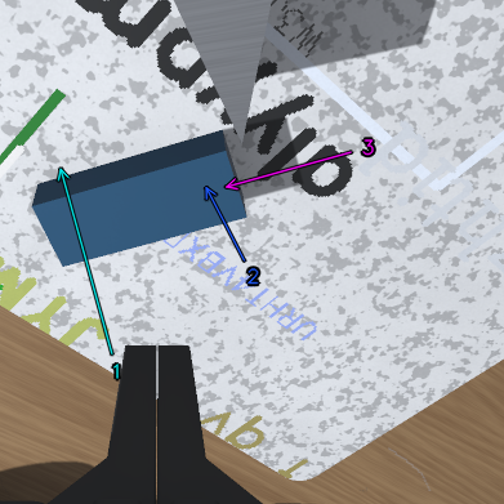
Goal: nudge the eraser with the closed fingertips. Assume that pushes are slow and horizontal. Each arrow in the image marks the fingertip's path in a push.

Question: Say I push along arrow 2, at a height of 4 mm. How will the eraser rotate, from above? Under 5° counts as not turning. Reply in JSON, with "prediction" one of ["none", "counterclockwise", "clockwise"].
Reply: {"prediction": "counterclockwise"}
